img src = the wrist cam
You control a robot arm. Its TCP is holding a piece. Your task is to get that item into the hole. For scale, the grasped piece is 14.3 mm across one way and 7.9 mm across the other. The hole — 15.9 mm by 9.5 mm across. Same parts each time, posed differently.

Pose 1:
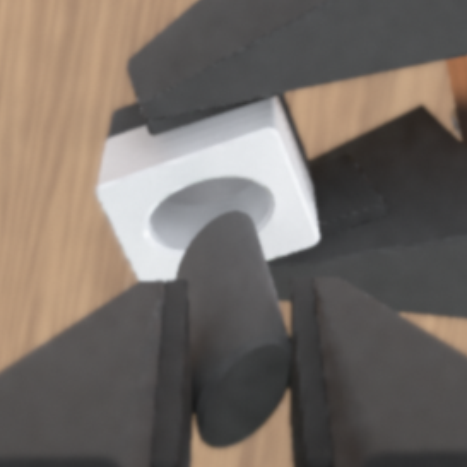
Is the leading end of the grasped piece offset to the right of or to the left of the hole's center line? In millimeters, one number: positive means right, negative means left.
0.9
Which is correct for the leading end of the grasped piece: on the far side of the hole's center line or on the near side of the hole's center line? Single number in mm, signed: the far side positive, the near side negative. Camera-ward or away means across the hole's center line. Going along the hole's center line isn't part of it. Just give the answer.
1.7
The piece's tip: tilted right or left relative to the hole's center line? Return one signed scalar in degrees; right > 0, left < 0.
-6.2
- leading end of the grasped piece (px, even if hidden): [214, 258]
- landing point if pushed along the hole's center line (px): [215, 228]

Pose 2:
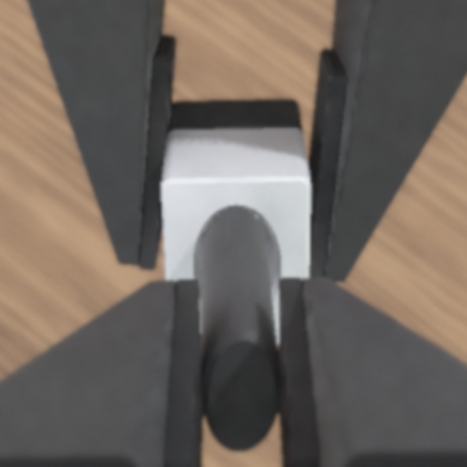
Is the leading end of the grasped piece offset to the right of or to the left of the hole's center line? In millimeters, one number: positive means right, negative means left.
-0.4
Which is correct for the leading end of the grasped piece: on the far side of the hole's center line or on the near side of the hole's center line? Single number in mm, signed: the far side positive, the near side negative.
-1.7
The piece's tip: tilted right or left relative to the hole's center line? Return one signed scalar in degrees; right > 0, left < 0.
-1.3
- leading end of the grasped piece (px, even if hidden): [233, 257]
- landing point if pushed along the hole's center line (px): [233, 255]

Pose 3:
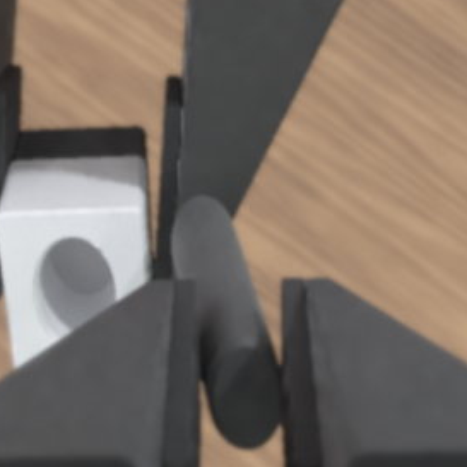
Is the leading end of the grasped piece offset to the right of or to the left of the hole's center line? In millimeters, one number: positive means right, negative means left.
15.0
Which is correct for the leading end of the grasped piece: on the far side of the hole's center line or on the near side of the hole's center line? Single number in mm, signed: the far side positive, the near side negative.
-8.2
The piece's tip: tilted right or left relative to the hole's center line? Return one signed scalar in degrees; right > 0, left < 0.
-6.6
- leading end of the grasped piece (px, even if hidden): [204, 245]
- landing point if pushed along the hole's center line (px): [204, 242]

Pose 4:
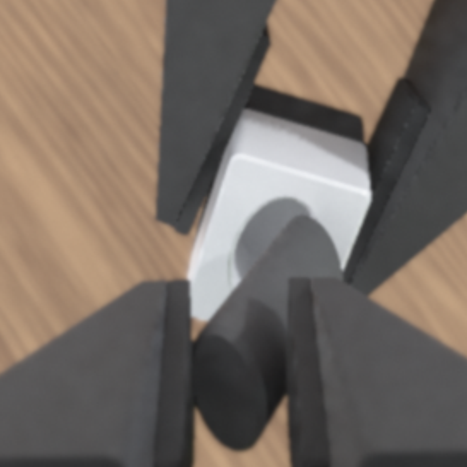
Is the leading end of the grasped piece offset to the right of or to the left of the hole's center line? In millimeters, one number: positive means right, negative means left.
4.7
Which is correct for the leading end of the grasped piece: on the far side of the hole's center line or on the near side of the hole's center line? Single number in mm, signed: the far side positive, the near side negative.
-1.0
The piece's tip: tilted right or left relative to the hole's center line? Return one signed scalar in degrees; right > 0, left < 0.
16.6
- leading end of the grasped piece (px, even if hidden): [311, 268]
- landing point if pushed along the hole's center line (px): [312, 251]

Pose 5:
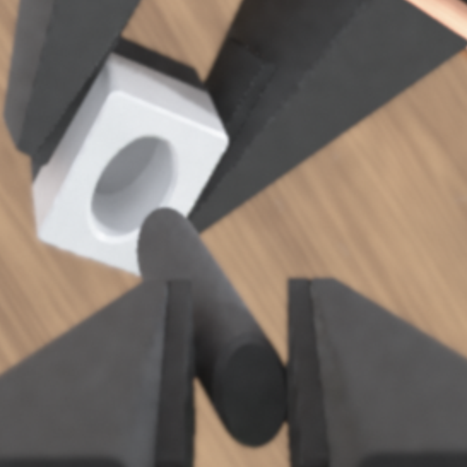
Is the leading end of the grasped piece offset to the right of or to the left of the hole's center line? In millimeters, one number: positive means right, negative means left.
2.2
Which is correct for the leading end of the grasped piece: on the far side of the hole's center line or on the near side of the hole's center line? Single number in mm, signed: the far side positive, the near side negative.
-0.6
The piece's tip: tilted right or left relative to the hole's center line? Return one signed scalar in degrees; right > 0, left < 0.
-8.5
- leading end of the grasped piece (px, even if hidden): [168, 256]
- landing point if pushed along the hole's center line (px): [147, 181]

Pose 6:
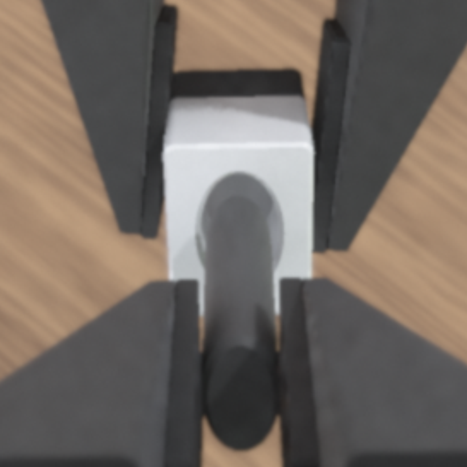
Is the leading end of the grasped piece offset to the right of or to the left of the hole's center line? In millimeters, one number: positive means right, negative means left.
-0.2
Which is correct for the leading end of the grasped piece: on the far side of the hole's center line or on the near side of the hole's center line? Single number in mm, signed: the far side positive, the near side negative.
0.7
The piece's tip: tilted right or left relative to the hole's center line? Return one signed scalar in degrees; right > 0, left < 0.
0.0
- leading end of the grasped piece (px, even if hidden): [238, 246]
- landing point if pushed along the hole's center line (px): [238, 239]

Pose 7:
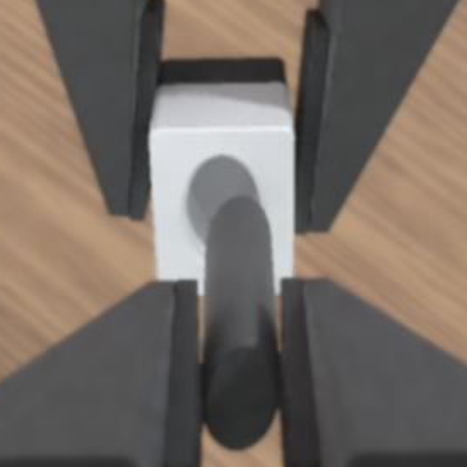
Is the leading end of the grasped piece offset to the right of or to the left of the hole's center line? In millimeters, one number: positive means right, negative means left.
1.8
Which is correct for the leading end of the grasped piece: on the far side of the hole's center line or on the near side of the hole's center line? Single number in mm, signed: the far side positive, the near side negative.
-0.1
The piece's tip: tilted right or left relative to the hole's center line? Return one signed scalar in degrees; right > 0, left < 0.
0.0
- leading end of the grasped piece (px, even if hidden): [238, 245]
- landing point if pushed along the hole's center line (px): [237, 215]

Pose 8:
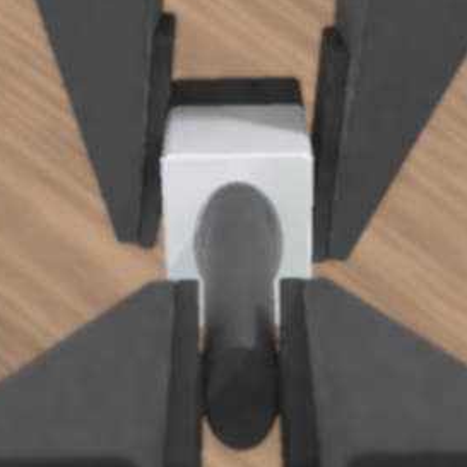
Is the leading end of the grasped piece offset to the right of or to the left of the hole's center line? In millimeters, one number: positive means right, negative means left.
0.0
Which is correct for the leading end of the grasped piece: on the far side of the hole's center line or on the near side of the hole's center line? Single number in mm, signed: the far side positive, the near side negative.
0.0
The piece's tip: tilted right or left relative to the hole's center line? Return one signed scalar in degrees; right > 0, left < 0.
0.0
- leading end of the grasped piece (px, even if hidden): [238, 245]
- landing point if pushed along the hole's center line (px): [238, 244]
